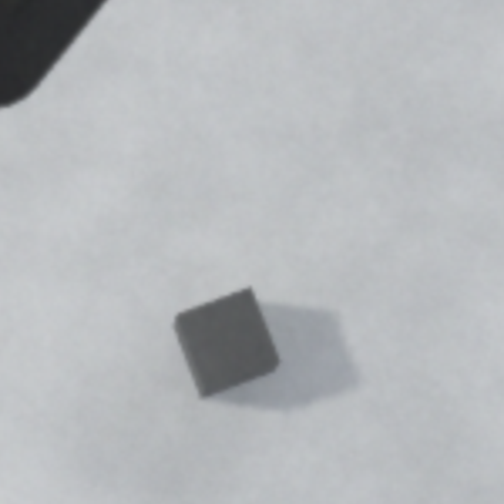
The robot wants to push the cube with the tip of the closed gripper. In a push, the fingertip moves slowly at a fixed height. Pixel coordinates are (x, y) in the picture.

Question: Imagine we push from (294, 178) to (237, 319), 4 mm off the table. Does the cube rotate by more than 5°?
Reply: No.
